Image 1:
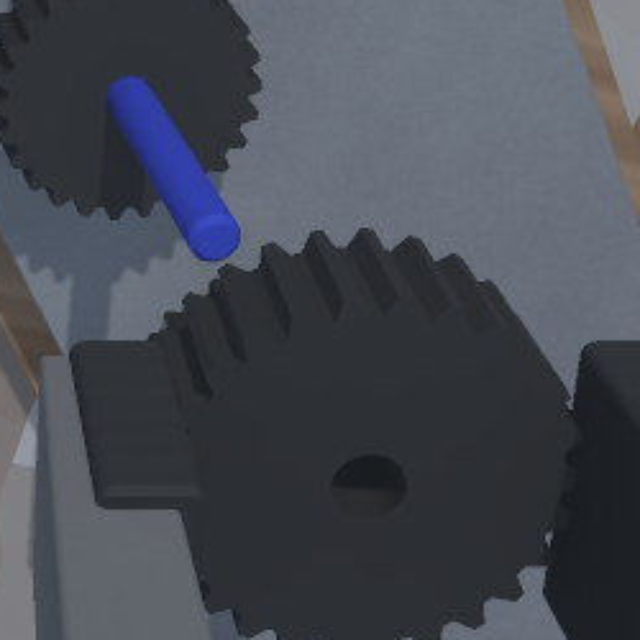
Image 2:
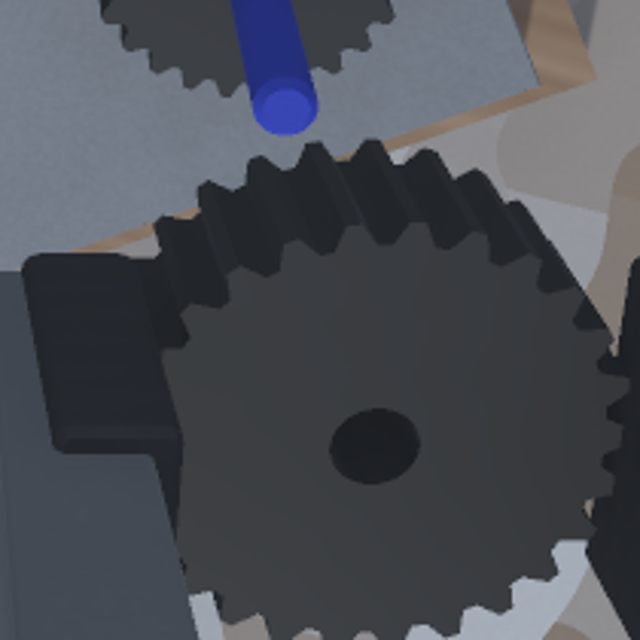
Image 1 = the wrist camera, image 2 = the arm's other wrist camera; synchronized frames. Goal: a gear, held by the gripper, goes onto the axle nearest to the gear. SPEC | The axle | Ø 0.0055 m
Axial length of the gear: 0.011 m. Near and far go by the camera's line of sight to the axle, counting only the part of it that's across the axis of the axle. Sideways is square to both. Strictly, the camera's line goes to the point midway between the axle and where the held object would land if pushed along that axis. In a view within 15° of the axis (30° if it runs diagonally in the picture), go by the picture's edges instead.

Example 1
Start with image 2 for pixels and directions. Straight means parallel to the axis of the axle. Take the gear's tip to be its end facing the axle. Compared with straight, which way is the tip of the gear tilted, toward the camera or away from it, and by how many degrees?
Toward the camera, 2.4°
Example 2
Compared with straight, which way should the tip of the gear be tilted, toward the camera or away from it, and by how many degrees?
Away from the camera, 2.4°
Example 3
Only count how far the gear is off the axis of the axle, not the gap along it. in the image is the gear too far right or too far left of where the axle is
too far left
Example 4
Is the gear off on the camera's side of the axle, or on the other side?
the other side
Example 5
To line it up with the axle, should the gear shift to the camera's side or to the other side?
the camera's side
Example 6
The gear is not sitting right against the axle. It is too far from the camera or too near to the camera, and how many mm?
Too far from the camera, by 2.2 mm.
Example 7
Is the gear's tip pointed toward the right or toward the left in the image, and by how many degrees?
Toward the left, 6.0°
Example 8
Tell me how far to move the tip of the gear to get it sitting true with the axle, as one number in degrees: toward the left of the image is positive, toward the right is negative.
-6.0°
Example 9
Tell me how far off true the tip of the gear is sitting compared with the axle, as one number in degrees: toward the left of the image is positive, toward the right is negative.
6.0°
